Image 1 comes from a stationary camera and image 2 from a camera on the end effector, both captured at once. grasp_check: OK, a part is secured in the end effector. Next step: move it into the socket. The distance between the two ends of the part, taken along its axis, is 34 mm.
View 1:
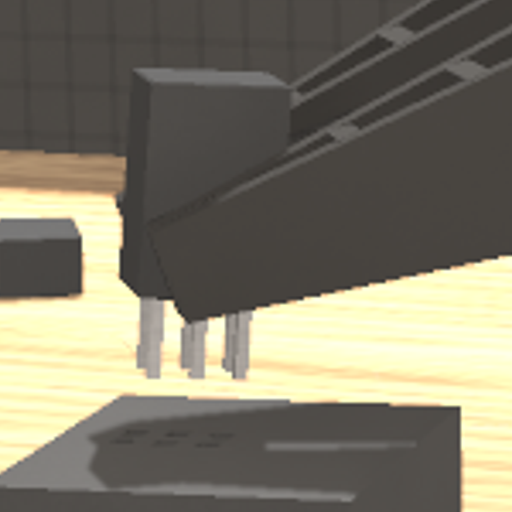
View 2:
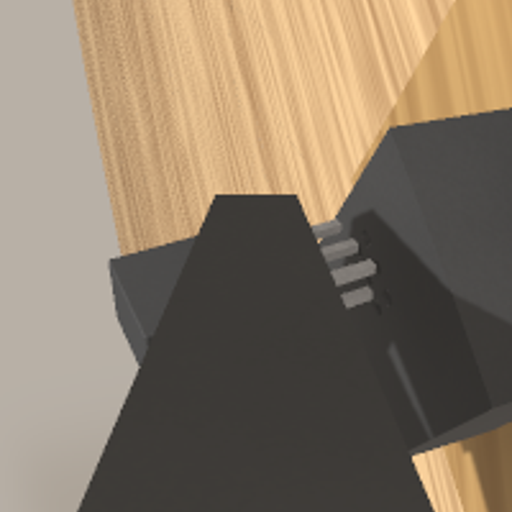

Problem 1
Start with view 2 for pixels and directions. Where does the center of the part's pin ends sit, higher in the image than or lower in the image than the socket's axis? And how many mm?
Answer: higher, 2.8 mm
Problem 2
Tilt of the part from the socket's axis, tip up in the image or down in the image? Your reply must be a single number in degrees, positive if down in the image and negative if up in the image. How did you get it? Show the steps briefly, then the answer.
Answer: Tip at x=354, y=258
30 mm back along its center line: x=160, y=318
If it were straight, that would be at x=153, y=300
The difference has a component of 18.7 px down in the image
At about 7.3 px/mm, that's 18.7 / 7.3 = 2.6 mm
Its back end leans asin(2.6 / 30) = 5° that way, so its tip points up in the image
Answer: -5
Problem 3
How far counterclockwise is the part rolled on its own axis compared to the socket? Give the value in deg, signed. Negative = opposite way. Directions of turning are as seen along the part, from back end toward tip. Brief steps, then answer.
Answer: Across its tip, its midline runs from x=335, y=235 to x=374, y=283
Matched to the socket, that would run from x=338, y=224 to x=370, y=294
So it's rolled about 29° counterclockwise
Answer: 29
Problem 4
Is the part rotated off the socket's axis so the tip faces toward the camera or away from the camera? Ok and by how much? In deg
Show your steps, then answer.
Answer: If it were straight, the part would be seen about 69° from end-on
It's seen about 66° from end-on
Its back end leans 69 - 66 = 3° toward the camera, so its tip points away from the camera
Answer: away, 3 deg
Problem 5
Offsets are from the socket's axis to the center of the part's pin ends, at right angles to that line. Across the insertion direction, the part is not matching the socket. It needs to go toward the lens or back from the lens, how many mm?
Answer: Back from the lens, 8.4 mm.
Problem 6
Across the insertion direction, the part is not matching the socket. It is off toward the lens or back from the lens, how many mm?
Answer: Toward the lens, 8.4 mm.
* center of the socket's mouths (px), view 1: x=172, y=438
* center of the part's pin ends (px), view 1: x=191, y=373
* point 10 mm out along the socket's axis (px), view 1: x=169, y=351
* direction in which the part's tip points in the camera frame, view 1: [-0.06, 0.99, 0.11]
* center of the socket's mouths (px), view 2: x=372, y=273
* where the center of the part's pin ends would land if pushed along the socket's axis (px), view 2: x=389, y=251
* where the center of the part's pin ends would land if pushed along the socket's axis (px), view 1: x=193, y=422
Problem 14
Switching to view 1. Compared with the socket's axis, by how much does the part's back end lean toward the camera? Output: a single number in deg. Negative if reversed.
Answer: 1
